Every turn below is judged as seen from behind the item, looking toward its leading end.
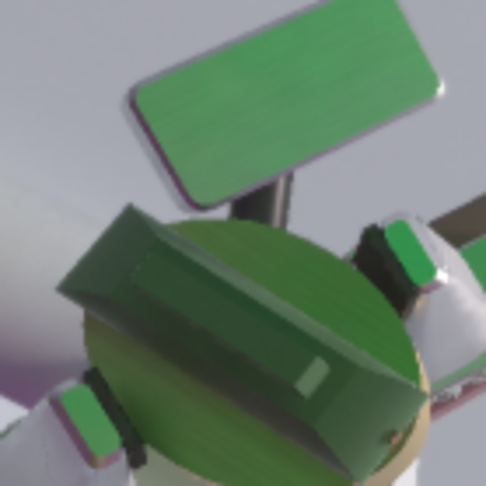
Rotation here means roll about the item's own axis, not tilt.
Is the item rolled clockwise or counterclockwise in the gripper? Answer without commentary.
clockwise

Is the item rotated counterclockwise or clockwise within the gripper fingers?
clockwise
